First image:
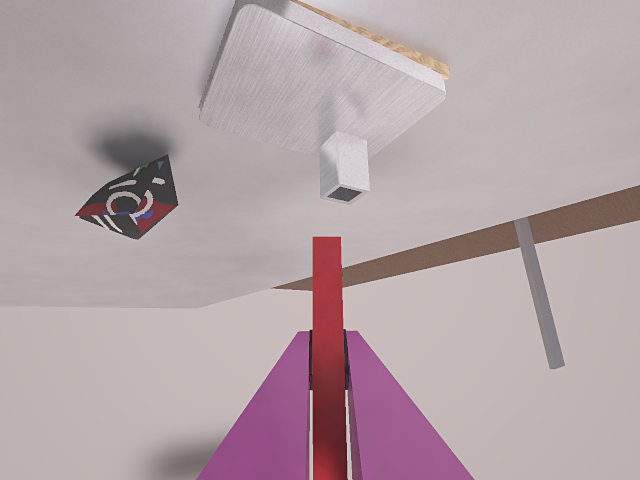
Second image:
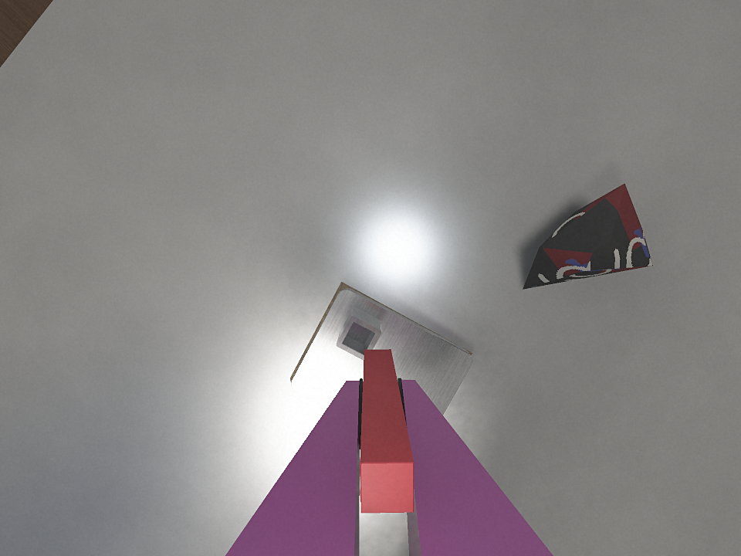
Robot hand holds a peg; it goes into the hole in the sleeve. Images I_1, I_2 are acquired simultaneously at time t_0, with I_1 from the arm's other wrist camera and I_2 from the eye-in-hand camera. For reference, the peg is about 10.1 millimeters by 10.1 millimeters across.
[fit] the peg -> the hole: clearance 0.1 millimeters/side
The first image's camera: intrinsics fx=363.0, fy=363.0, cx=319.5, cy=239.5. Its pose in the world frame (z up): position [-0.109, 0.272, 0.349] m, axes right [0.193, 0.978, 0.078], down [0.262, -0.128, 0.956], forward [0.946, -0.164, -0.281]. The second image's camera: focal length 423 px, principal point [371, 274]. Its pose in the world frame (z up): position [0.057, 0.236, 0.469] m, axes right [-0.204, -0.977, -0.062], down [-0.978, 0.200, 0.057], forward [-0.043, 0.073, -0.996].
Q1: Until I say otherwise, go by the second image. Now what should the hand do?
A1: Twist the peg 29 degrees clockwise, as seen from its tail end. Move the peg 7.7 mm left and 4.1 mm up in the image. Then push it straight in.
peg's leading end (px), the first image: [326, 240]
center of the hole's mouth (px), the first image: [344, 194]
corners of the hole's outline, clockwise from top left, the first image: [326, 197], [340, 186], [362, 192], [348, 202]
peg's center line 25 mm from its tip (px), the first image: [327, 309]
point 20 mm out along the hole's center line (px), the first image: [346, 242]
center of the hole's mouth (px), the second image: [358, 338]
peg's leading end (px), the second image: [377, 362]
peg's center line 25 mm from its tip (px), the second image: [379, 385]
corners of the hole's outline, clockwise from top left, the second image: [353, 322], [375, 333], [363, 354], [342, 343]
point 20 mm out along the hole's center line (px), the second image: [357, 351]
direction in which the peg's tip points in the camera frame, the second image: [-0.01, -0.09, 1.00]
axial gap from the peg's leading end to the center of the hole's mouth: 20.5 mm
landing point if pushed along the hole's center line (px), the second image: [376, 348]
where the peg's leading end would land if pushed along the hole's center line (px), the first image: [325, 190]
